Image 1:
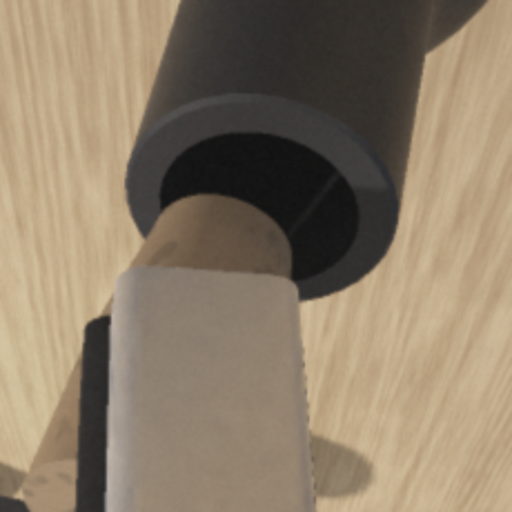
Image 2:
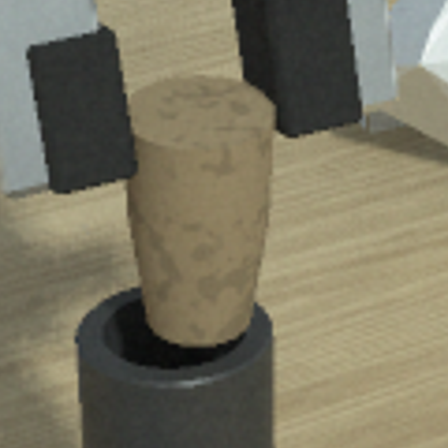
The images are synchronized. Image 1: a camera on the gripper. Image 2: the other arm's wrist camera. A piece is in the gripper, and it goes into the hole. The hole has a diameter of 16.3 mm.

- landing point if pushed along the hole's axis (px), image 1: (228, 227)
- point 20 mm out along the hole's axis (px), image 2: (168, 172)
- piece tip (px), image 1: (222, 249)
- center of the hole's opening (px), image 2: (174, 329)
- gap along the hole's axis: 2.4 mm
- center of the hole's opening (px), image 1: (257, 214)
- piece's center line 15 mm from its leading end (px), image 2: (198, 202)
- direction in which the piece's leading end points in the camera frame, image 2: [-0.04, 0.88, 0.47]
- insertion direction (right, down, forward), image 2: [-0.01, 0.91, 0.42]
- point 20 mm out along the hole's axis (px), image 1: (208, 418)
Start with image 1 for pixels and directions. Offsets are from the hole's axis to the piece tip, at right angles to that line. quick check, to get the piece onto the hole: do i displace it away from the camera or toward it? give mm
toward the camera, 2.3 mm
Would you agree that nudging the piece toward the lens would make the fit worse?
No
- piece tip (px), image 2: (199, 316)
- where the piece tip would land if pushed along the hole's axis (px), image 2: (200, 334)
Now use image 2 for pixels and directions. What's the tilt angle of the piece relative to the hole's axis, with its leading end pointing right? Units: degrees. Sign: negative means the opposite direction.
-1
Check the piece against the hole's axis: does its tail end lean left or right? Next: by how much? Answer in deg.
1° right
